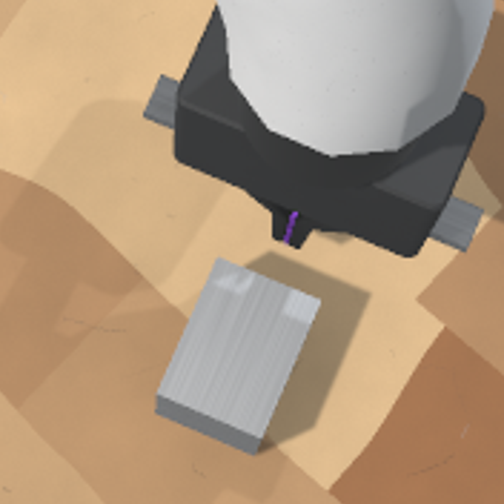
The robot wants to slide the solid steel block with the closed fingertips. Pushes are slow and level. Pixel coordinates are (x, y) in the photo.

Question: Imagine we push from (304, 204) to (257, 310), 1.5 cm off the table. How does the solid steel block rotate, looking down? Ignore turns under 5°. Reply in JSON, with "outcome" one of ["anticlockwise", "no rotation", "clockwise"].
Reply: {"outcome": "no rotation"}
